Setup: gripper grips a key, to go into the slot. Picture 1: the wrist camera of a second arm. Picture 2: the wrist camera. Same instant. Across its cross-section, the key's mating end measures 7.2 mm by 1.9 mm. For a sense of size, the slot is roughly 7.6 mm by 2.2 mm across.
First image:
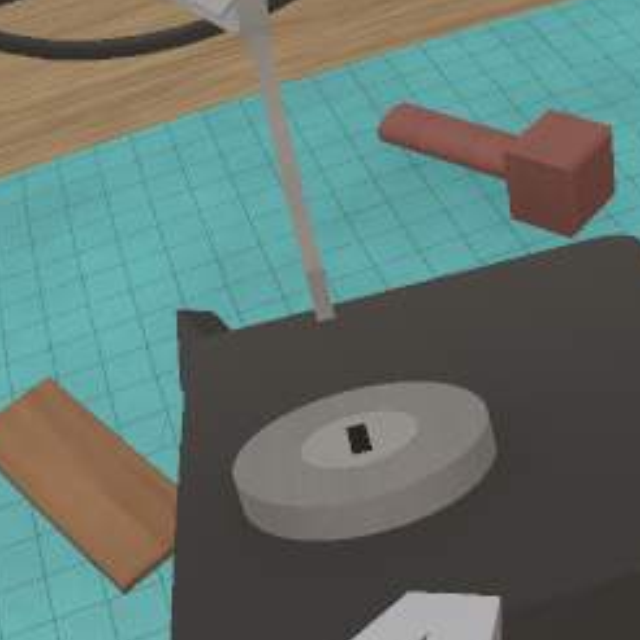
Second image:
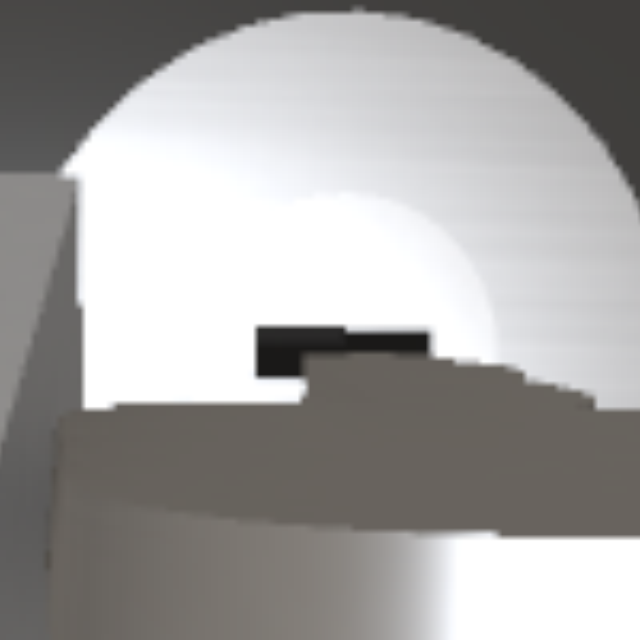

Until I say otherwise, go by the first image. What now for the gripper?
It's lined up and straight, so guide it straight in.
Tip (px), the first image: (325, 316)
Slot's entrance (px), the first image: (359, 438)
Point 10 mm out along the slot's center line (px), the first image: (336, 355)
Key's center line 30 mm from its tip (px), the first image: (258, 34)
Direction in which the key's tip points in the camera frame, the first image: [0.16, 0.94, 0.31]
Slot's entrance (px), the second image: (344, 355)
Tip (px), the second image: (391, 380)
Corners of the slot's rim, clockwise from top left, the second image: (256, 325), (432, 330), (431, 385), (253, 380)
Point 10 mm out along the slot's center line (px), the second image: (375, 371)
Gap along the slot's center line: 14.4 mm
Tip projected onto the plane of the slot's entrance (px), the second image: (343, 355)
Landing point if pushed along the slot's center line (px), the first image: (358, 438)
